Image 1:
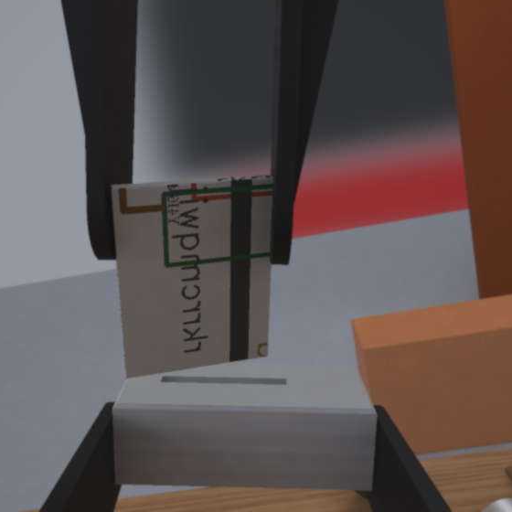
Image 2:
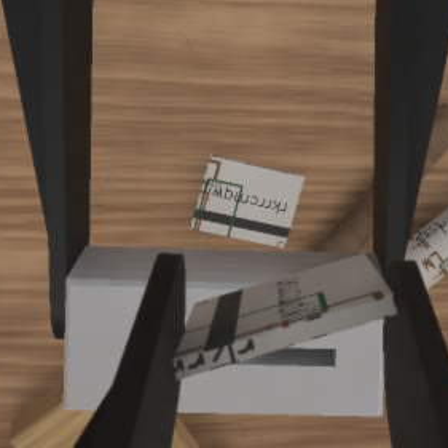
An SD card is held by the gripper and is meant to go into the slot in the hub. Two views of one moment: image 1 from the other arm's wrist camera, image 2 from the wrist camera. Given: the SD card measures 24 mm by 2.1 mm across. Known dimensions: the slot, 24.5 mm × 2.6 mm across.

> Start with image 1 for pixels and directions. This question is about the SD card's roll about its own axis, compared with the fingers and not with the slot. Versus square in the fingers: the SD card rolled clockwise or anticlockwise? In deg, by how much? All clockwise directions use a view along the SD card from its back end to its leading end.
17.3° anticlockwise
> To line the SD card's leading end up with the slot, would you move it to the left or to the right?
right
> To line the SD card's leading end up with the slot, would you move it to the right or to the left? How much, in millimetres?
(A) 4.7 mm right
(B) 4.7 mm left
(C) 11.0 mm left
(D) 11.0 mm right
A
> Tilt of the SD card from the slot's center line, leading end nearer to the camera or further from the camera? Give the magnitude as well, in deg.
10.5° further
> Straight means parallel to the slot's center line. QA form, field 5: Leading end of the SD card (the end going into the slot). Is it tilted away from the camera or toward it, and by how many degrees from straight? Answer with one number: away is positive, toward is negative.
10.5°
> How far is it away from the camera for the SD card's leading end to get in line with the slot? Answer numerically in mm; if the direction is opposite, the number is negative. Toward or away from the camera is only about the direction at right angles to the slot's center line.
13.8
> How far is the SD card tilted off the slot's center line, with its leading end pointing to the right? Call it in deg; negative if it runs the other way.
0.4
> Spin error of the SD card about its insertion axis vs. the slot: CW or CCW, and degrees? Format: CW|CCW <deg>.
CCW 17.3
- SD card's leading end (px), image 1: (197,364)
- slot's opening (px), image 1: (223,380)
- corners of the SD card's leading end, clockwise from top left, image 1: (125,371), (263,350), (267,357), (126,379)
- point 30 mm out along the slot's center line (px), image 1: (224,230)
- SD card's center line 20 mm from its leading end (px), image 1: (195,255)
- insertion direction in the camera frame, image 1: [-0.01, 0.98, 0.21]
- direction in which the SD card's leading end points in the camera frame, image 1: [-0.01, 0.92, 0.38]
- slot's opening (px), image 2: (252,356)
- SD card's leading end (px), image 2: (281,285)
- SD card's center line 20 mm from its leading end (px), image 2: (283,314)
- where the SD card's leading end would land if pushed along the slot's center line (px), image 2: (281,261)
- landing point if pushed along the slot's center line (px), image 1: (198,417)
